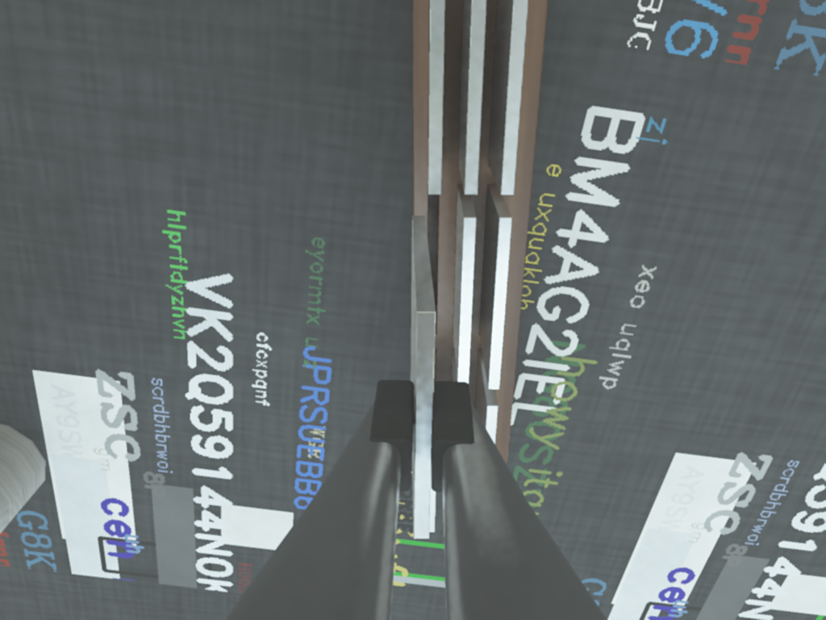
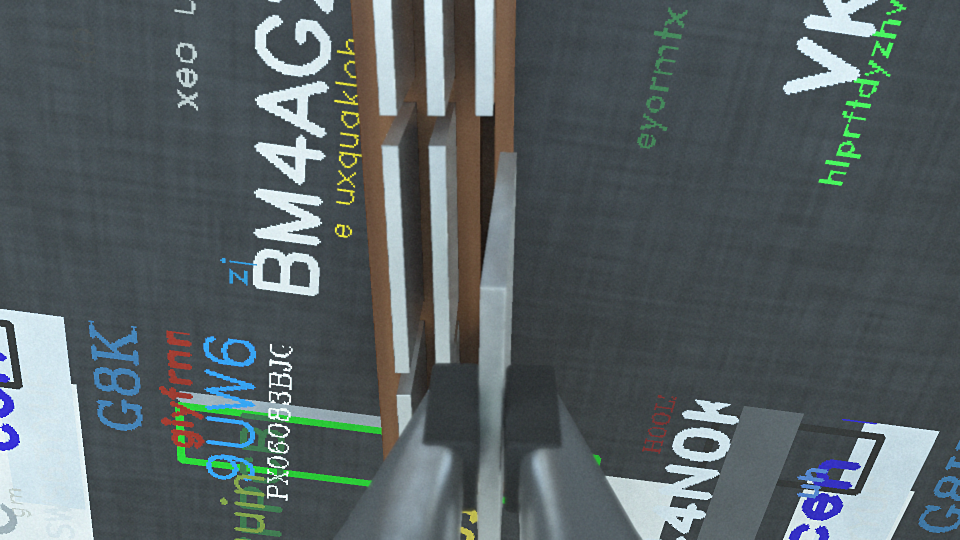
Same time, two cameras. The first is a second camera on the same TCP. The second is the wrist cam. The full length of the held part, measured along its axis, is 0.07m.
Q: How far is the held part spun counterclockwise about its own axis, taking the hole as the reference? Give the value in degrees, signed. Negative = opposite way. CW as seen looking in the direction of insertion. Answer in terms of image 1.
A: -1

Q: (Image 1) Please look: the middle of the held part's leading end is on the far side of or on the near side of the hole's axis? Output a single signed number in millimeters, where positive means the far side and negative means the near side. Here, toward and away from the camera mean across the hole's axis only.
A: -0.9

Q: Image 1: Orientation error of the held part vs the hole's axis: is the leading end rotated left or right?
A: Left

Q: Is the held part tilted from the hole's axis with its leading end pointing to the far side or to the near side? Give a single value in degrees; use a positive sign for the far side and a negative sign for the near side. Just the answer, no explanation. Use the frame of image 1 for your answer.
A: 0

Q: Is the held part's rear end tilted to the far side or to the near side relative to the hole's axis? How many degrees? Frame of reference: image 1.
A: 0°
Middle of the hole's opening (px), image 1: (432, 264)
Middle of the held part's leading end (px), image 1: (417, 308)
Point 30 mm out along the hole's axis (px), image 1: (432, 294)
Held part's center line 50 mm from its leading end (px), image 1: (421, 389)
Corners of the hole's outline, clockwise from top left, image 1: (428, 184), (439, 184), (436, 334), (426, 334)
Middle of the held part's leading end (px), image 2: (505, 274)
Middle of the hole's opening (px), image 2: (487, 208)
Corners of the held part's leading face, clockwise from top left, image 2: (500, 151), (516, 152), (509, 379), (495, 379)
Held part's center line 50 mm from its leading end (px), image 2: (495, 385)
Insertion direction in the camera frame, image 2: [0.03, -0.44, 0.90]
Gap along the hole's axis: 43.4 mm
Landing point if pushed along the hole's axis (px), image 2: (504, 211)
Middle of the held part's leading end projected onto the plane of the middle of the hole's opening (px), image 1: (419, 261)
